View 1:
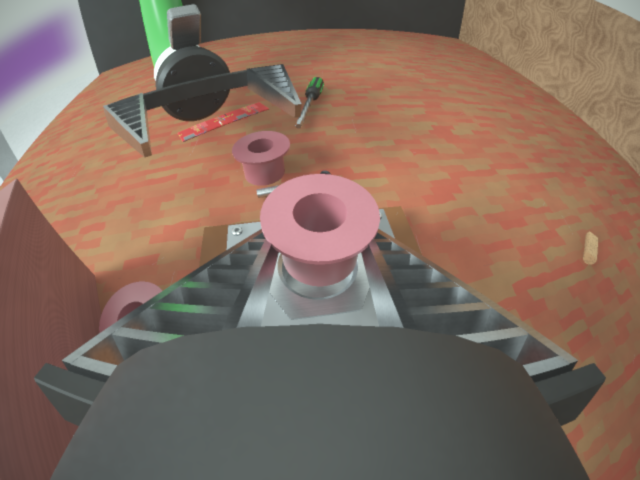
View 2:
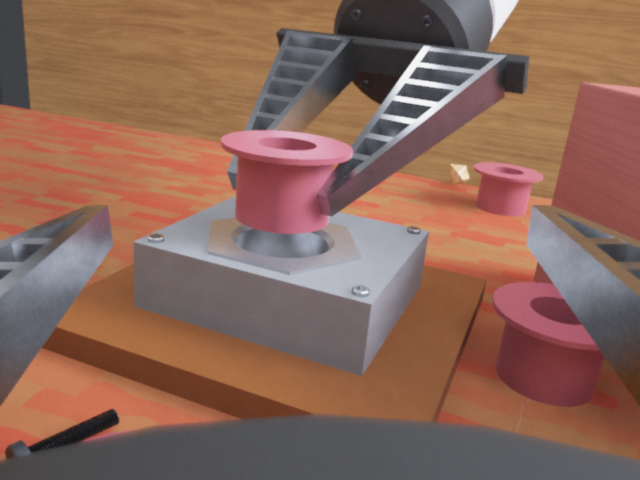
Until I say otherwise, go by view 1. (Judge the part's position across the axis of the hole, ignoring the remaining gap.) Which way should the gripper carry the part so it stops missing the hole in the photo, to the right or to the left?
It should carry it to the left.
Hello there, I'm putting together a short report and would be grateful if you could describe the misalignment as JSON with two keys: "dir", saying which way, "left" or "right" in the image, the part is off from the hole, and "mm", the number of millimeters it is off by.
{"dir": "right", "mm": 1.1}
